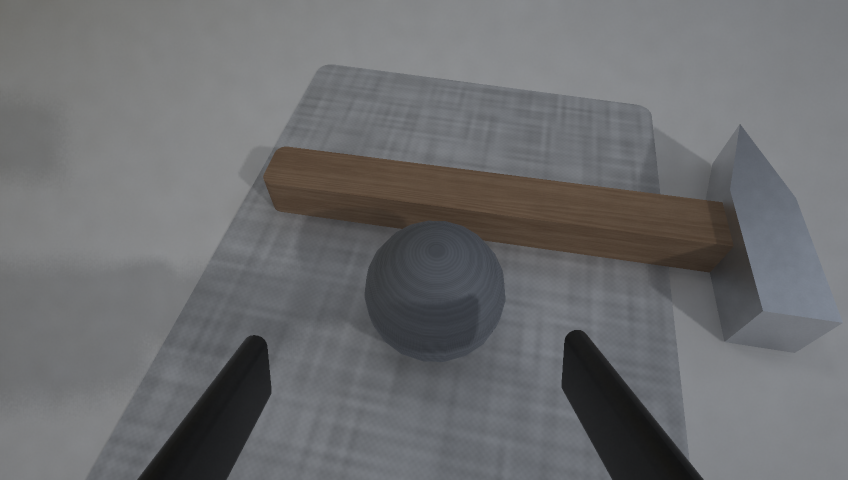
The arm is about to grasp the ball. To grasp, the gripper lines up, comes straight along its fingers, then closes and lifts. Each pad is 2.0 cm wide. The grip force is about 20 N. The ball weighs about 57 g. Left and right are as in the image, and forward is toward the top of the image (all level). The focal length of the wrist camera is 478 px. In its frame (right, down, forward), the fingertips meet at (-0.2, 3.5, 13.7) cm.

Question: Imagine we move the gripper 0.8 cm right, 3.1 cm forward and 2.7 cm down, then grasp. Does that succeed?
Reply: No.
